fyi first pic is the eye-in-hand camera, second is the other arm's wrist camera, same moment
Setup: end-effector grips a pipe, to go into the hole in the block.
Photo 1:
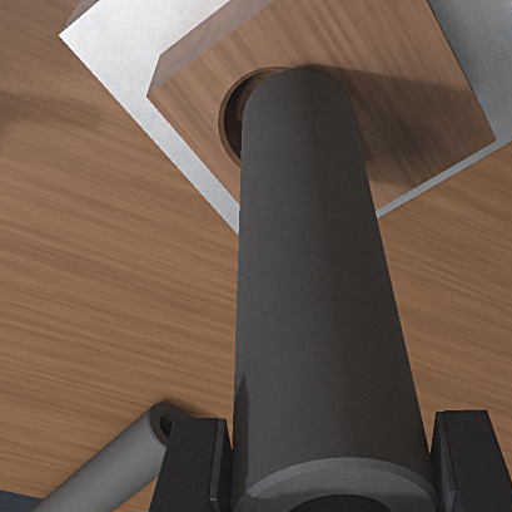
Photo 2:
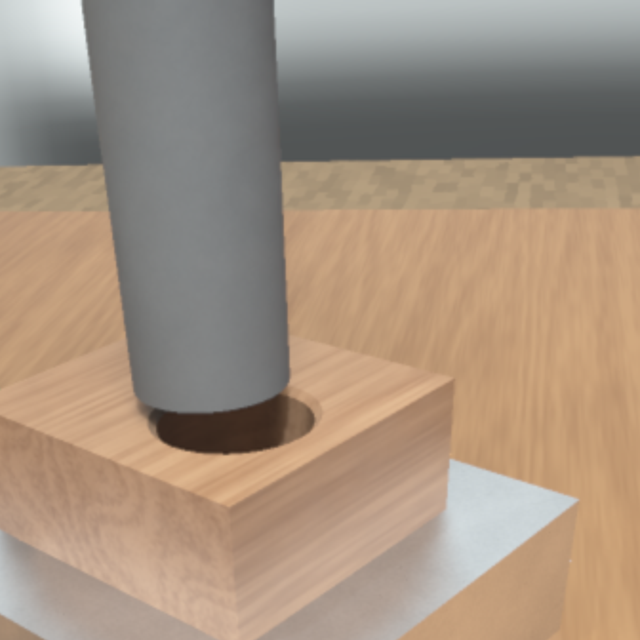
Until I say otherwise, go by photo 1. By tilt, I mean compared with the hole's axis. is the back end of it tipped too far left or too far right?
right

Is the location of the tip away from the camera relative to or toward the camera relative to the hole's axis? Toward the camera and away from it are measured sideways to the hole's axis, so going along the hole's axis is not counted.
toward

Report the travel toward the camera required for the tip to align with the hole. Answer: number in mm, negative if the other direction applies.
-3.1
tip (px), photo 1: (298, 125)
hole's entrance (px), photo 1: (278, 128)
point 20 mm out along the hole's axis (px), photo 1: (278, 163)
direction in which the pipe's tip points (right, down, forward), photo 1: [-0.08, -0.71, 0.70]
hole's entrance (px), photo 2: (234, 415)
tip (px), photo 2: (211, 381)
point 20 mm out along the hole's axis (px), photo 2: (227, 311)
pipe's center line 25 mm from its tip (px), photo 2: (199, 246)
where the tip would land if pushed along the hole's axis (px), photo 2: (213, 406)
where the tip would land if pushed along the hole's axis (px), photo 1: (298, 117)
